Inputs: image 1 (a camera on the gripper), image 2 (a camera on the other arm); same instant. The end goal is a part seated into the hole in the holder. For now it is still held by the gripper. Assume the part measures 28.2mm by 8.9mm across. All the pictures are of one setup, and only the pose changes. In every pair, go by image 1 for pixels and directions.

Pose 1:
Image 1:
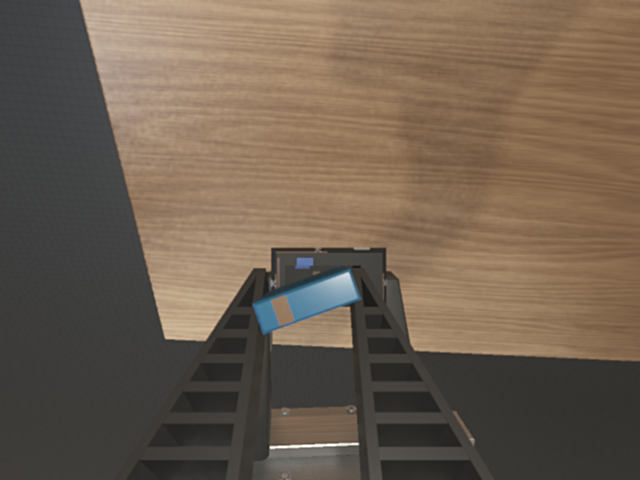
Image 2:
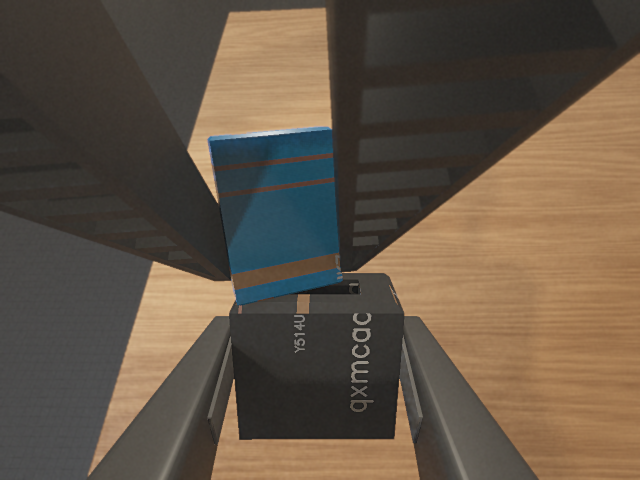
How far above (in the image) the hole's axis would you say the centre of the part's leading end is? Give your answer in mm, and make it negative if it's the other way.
-3.8
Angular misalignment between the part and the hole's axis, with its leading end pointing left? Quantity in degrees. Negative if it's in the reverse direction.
-5
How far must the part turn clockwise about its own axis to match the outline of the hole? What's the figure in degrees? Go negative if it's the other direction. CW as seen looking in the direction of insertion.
20
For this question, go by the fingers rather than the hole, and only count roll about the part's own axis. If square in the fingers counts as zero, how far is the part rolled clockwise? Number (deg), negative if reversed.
-20
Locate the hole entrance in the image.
[323, 278]

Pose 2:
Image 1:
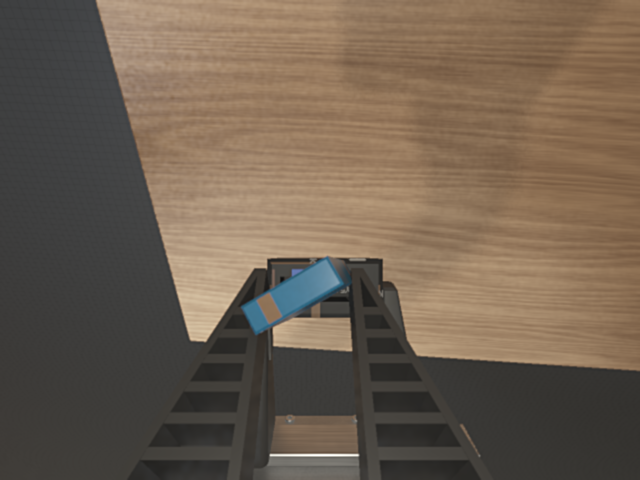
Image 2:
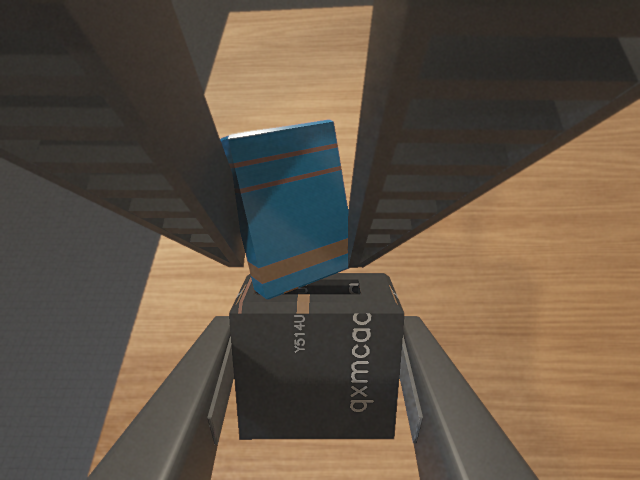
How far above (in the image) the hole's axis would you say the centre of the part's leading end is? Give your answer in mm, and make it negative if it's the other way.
-0.1
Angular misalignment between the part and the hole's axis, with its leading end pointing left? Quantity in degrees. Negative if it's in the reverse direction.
-10
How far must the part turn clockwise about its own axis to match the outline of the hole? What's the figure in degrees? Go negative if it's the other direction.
30
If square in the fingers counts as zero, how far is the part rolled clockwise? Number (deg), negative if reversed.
-30
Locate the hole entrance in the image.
[318, 289]

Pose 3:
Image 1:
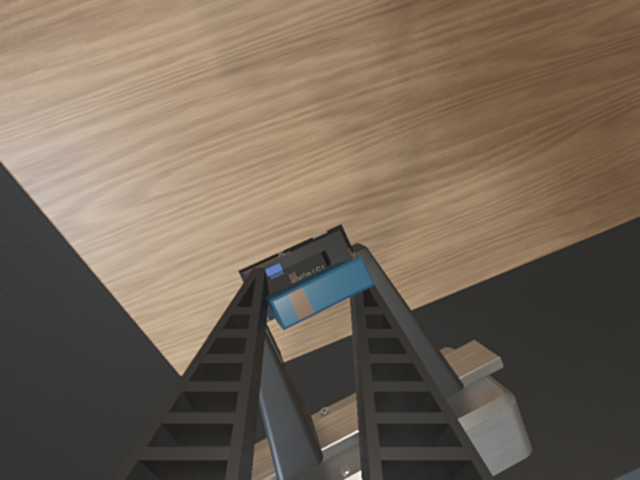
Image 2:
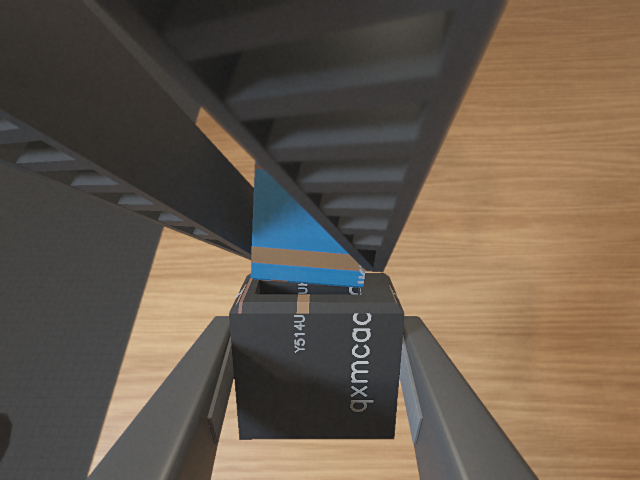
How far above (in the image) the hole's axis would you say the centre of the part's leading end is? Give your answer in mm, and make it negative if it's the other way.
-5.1
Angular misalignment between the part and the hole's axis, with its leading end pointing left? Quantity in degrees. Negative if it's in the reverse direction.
4
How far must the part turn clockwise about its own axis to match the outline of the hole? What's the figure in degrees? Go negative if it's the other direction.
0
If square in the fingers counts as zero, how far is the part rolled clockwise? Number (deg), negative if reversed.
-26
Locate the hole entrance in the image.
[296, 276]

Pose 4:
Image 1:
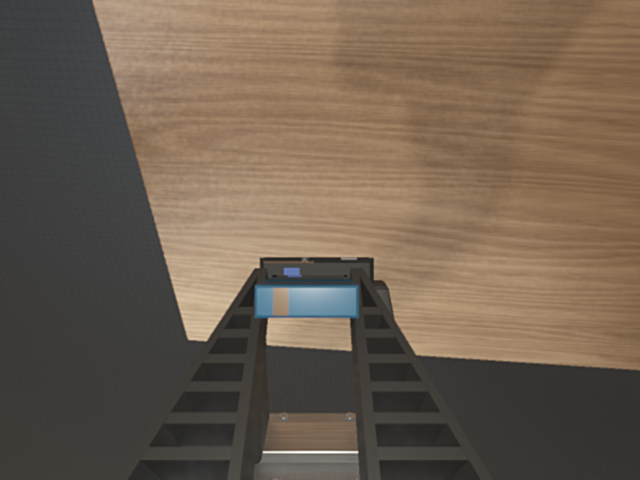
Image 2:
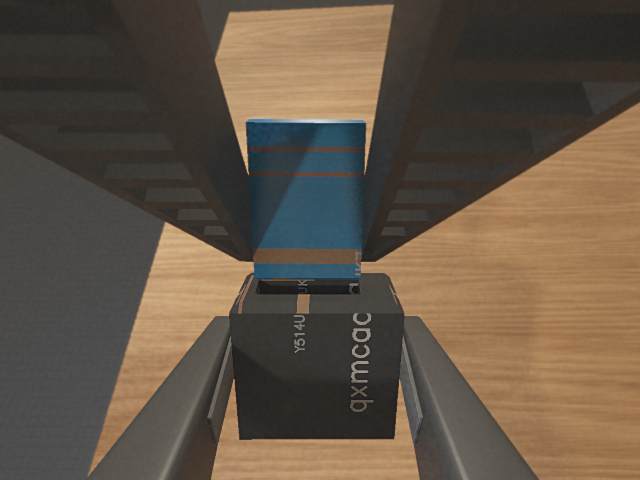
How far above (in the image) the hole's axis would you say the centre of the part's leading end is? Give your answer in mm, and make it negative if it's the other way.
0.0
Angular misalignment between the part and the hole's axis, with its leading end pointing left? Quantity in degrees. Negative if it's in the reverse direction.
0
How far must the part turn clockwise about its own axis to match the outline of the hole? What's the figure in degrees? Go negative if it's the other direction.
0
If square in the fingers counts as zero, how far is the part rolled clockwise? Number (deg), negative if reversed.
0
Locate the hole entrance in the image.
[309, 287]

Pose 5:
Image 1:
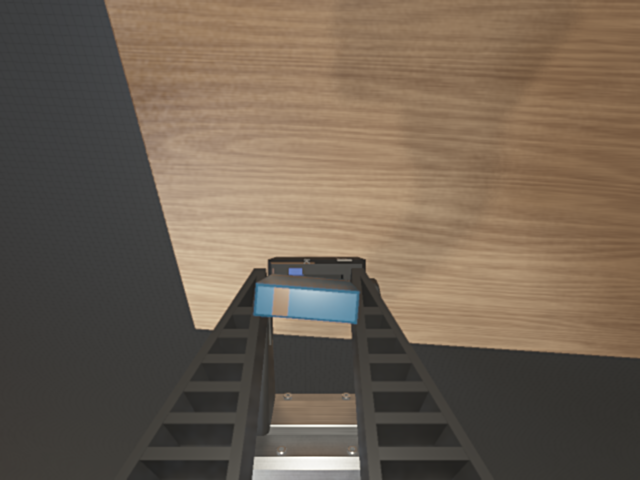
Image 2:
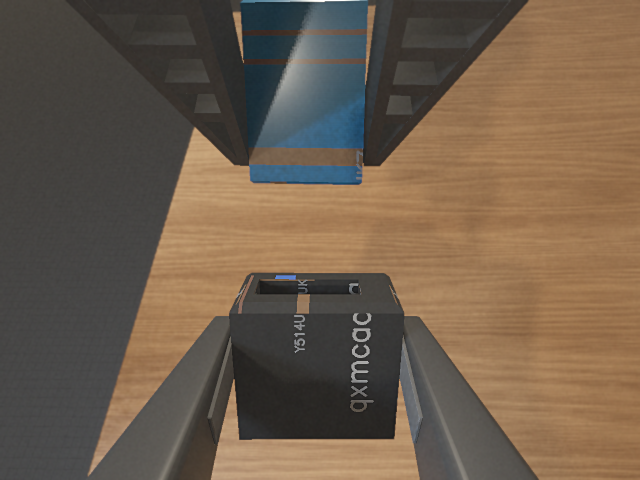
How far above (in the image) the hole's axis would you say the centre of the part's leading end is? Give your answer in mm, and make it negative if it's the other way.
2.1
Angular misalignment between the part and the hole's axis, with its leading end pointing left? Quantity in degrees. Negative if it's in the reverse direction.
0
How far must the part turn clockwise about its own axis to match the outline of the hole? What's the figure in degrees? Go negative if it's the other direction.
-5
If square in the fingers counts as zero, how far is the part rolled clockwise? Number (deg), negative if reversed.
5
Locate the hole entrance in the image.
[311, 285]

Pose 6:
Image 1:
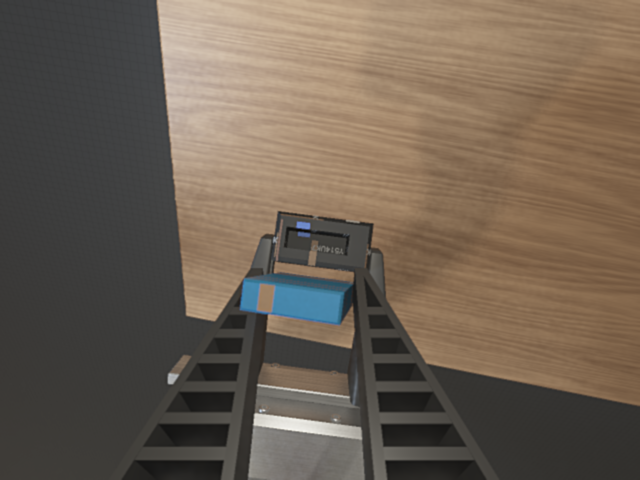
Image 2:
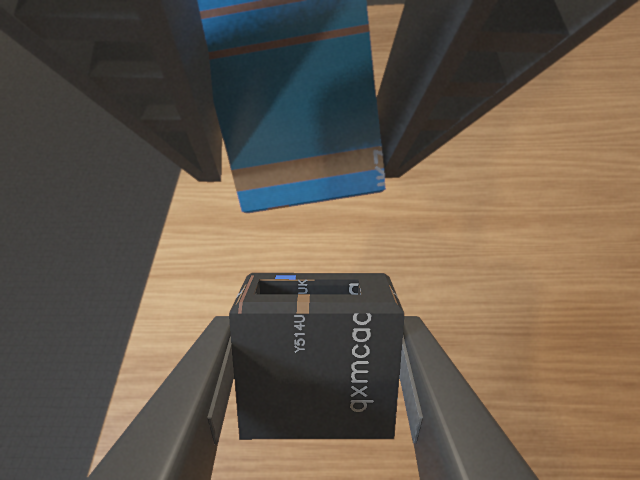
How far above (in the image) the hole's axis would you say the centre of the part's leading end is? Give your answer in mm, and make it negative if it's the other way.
-20.4
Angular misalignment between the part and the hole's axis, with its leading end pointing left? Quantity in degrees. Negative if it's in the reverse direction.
-10
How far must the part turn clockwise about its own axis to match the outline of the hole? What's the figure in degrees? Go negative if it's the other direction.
0
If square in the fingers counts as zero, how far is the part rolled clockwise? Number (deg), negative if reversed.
7
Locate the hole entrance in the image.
[316, 240]
